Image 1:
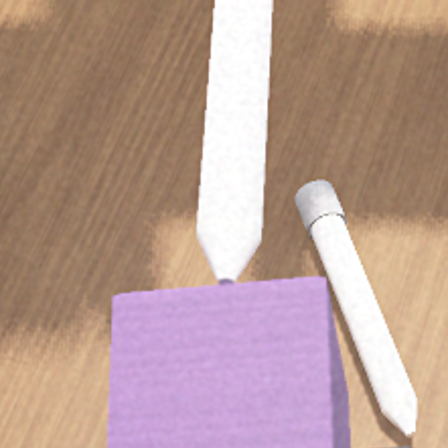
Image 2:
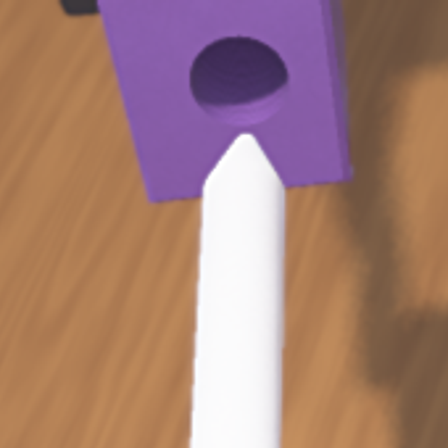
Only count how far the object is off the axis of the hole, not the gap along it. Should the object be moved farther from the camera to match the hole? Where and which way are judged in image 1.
No

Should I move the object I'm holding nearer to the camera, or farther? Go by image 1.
I should move it nearer.

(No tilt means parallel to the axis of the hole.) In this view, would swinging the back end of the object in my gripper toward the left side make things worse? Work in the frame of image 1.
No

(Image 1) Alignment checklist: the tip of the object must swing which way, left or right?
right

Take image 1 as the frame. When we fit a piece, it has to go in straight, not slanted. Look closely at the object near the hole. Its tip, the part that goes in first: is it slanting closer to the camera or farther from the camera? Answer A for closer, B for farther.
A
